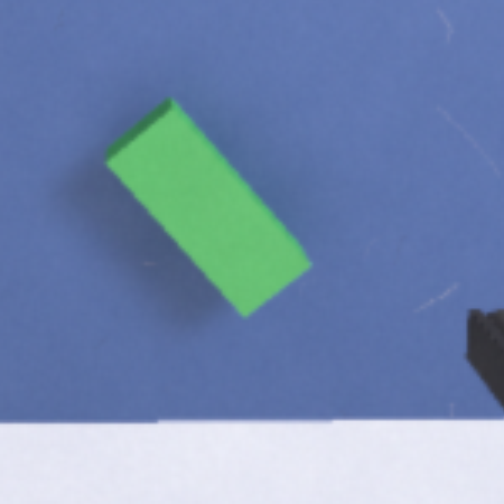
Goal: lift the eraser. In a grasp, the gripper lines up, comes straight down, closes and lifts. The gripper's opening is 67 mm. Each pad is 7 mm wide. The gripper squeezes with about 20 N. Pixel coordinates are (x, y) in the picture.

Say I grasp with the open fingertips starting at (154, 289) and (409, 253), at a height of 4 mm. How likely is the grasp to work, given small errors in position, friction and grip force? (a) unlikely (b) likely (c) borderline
a
